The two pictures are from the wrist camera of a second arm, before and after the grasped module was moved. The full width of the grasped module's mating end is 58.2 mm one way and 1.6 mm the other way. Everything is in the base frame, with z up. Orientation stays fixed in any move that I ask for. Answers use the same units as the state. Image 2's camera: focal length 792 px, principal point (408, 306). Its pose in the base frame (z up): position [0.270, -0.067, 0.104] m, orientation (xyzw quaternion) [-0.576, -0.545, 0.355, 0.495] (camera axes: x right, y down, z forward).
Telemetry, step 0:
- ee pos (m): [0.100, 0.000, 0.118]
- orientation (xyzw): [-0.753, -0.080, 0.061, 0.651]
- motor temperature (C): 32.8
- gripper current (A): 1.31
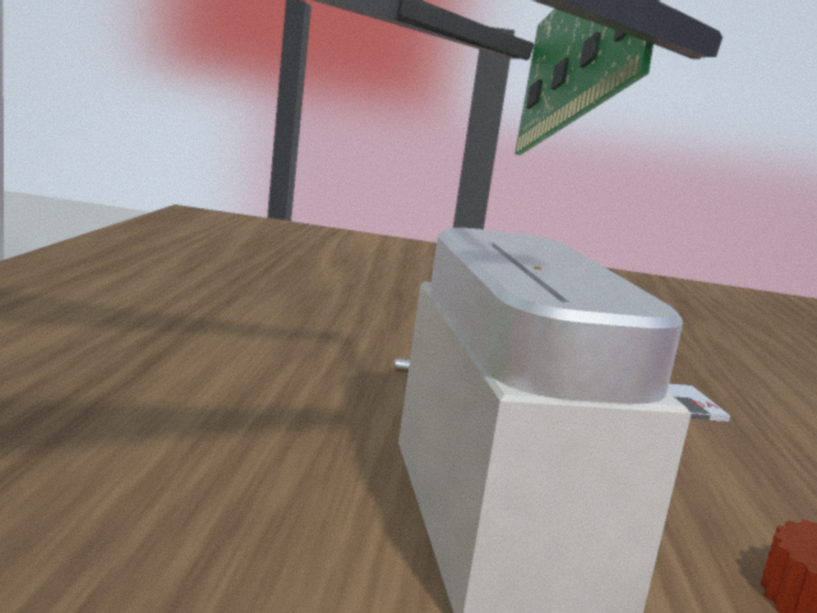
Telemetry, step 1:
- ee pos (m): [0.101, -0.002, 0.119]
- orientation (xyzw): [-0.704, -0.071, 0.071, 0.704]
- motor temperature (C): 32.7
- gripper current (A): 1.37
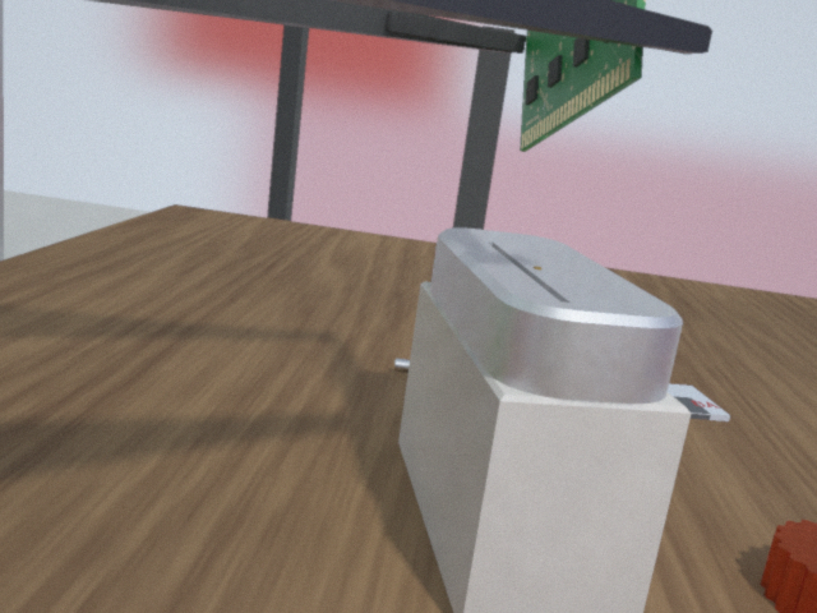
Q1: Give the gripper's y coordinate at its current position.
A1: -0.002 m

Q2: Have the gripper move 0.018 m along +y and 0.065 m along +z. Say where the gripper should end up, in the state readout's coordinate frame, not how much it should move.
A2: [0.101, 0.016, 0.184]
